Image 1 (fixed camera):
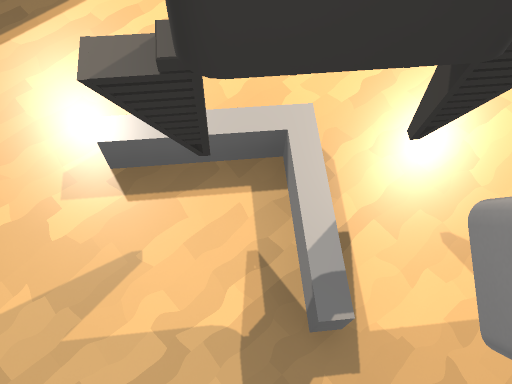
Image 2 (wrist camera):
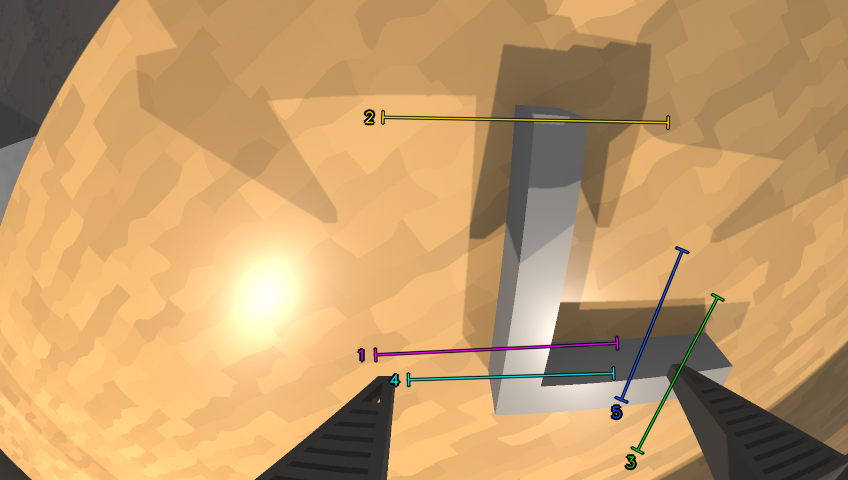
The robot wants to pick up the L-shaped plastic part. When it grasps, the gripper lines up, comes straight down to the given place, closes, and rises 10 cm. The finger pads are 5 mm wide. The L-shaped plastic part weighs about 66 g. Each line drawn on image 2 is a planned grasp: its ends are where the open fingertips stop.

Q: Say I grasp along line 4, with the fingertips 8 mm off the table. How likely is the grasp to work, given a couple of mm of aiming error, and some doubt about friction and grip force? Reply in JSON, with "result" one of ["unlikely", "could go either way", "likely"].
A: {"result": "unlikely"}

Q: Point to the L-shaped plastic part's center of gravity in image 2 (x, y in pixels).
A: [585, 325]
